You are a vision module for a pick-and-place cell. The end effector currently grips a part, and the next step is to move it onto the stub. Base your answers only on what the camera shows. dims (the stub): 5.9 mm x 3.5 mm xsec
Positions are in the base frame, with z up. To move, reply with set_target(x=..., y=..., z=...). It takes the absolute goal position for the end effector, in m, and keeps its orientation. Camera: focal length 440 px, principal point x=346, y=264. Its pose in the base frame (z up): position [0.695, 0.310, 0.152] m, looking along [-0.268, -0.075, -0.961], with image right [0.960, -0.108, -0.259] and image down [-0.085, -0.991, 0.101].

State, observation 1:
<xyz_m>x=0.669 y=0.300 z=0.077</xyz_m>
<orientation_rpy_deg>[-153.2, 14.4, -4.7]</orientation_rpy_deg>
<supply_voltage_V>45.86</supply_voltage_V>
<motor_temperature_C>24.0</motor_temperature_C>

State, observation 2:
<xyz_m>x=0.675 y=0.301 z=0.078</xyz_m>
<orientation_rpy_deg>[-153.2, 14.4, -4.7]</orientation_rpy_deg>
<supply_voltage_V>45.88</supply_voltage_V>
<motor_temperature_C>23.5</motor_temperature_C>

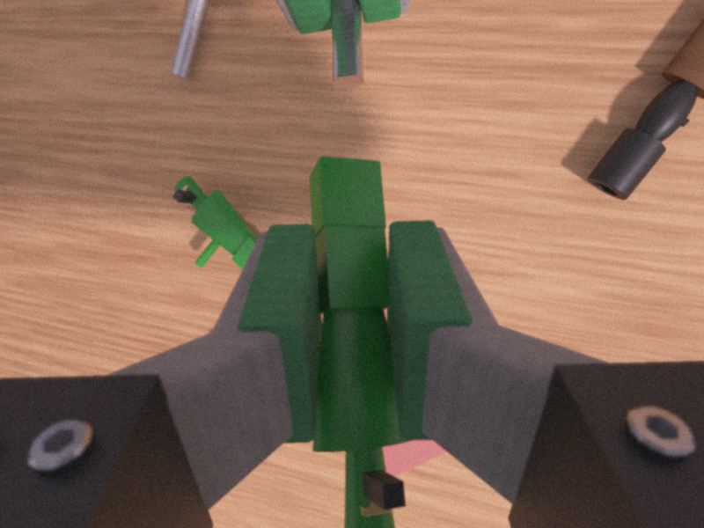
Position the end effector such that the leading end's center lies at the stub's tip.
set_target(x=0.677, y=0.317, z=0.074)
